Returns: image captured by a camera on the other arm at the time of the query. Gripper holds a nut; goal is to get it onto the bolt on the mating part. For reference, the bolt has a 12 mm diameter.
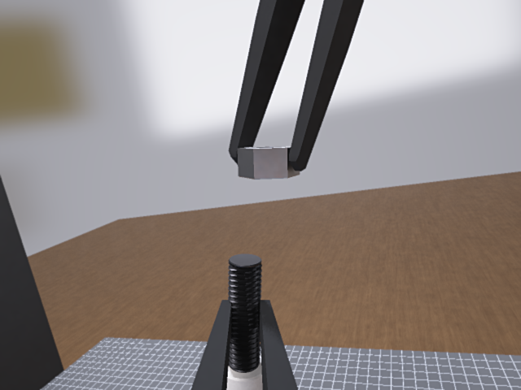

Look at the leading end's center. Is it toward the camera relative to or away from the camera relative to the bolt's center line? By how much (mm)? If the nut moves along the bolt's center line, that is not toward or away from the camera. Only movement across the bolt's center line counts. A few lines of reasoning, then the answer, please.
Leading end at (269, 175), bolt at (245, 259)
Gap along the axis ≈ 28.0 mm
Pushed straight on, it lands at (267, 250)
Its miss has a component of 9.6 px away from the camera
Scale that way ≈ 0.97 px/mm
Offset = 9.6 / 0.97 = 9.9 mm
So: away, 9.9 mm

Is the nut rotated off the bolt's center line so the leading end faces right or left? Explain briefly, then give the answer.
Leading end at (269, 175)
10 mm back along its center line: (268, 147)
If it were straight, that would be at (270, 147)
The difference has a component of 1.4 px left
At about 2.83 px/mm, that's 1.4 / 2.83 = 0.5 mm
Its back end leans asin(0.5 / 10) = 3° that way, so its leading end points right
So: right

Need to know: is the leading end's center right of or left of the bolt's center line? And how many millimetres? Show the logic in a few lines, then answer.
Leading end at (269, 175), bolt at (245, 259)
Gap along the axis ≈ 28.0 mm
Pushed straight on, it lands at (267, 250)
Its miss has a component of 22.0 px right
Scale that way ≈ 2.78 px/mm
Offset = 22.0 / 2.78 = 7.9 mm
So: right, 7.9 mm

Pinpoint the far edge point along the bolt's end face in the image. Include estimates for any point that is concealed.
(245, 253)

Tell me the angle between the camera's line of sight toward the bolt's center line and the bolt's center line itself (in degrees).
69°

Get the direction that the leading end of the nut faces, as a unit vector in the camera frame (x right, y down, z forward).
[0.03, 0.99, 0.17]

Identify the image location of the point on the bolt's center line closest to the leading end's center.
(246, 179)
